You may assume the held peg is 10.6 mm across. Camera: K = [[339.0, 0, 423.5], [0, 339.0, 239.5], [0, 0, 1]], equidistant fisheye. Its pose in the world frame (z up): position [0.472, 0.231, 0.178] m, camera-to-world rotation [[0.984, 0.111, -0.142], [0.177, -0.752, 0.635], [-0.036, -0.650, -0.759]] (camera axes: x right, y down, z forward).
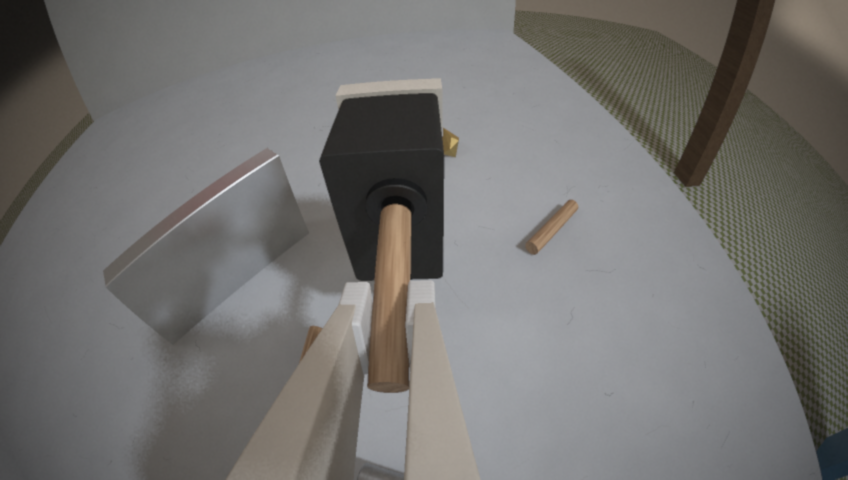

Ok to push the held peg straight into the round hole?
Yes. It's lined up and straight, so push it straight in.
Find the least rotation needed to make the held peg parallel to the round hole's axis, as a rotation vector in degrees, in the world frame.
[0, 0, 0]
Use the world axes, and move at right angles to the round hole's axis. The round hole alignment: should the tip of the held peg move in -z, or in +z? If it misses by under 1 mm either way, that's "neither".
neither
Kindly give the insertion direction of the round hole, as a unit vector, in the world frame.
[-0.19, 0.98, 0.00]
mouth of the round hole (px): (396, 209)
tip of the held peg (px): (395, 215)
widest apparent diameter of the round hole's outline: 31 px
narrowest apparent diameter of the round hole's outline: 22 px
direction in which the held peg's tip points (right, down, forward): [-0.01, -0.76, 0.65]
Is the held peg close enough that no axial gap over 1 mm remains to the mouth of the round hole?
no
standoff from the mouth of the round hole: 3.1 mm
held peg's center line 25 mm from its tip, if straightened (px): (392, 274)
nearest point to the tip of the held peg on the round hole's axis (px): (395, 215)
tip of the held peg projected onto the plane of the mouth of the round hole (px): (396, 209)
